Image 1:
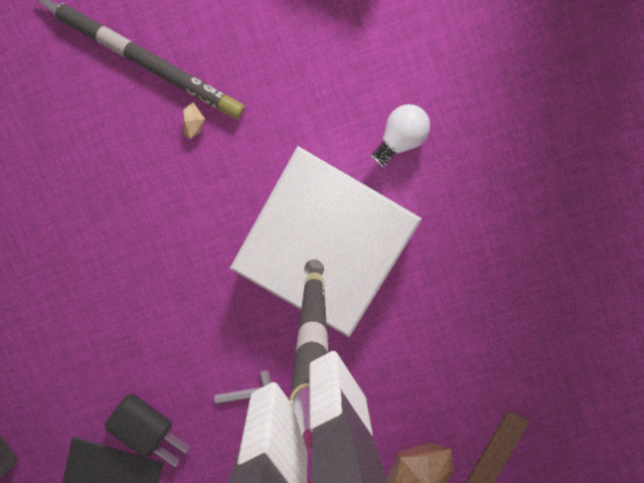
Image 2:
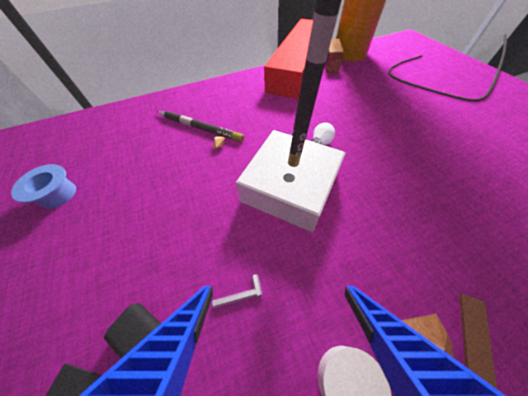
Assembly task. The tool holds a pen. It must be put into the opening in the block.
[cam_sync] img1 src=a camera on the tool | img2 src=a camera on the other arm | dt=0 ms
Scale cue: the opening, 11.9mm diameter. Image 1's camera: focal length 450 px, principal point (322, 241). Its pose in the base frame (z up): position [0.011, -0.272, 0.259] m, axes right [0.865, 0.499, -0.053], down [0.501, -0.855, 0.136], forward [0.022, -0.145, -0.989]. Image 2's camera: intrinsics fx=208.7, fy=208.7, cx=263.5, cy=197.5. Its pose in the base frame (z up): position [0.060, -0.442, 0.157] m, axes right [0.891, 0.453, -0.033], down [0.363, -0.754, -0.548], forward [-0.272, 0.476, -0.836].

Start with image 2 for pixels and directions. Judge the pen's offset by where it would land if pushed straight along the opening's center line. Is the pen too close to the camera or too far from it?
Too close
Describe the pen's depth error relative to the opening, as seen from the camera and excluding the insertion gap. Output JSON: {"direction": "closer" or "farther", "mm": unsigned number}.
{"direction": "closer", "mm": 2.0}
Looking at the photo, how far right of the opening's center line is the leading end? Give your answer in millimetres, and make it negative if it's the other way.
2.2
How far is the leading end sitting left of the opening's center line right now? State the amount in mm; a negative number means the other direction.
-2.2
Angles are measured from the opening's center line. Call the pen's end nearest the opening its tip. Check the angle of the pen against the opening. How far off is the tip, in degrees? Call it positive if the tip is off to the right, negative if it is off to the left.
-4°
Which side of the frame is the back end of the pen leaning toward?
Right
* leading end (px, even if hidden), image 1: (314, 281)
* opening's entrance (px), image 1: (314, 269)
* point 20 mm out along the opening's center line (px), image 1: (311, 276)
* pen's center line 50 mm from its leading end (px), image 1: (313, 310)
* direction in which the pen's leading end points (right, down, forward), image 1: [-0.01, -0.15, 0.99]
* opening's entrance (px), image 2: (289, 177)
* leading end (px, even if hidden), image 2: (293, 163)
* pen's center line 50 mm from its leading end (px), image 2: (304, 109)
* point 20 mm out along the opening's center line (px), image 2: (290, 162)
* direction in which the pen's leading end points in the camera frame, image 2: [-0.03, 0.54, 0.84]
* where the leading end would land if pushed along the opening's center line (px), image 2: (291, 179)
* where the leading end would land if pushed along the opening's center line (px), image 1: (317, 273)
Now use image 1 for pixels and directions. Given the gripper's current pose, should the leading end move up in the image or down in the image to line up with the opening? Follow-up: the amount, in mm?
up, 2.4 mm
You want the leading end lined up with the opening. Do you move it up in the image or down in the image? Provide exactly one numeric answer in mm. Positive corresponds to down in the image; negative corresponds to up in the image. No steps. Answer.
-2.4
